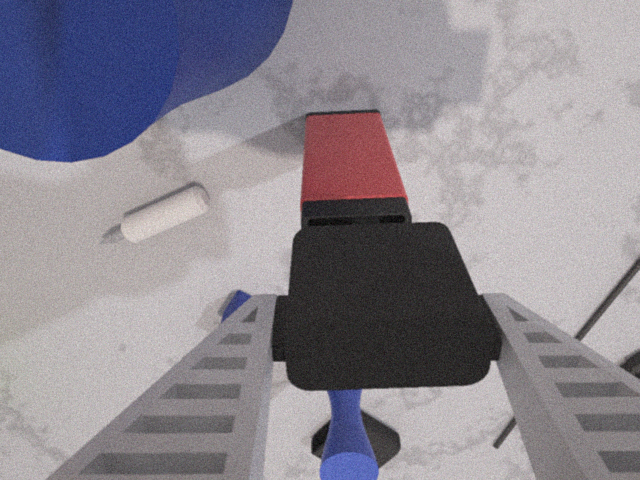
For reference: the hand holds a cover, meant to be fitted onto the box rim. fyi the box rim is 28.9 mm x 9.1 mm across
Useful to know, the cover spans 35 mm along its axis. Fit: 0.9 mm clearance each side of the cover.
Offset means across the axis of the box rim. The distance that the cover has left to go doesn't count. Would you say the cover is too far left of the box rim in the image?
No
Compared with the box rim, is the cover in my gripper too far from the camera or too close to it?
It's too close to the camera.
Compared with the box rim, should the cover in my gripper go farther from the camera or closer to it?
It should go farther from the camera.
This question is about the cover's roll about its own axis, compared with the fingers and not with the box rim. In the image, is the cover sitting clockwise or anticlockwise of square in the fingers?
anticlockwise
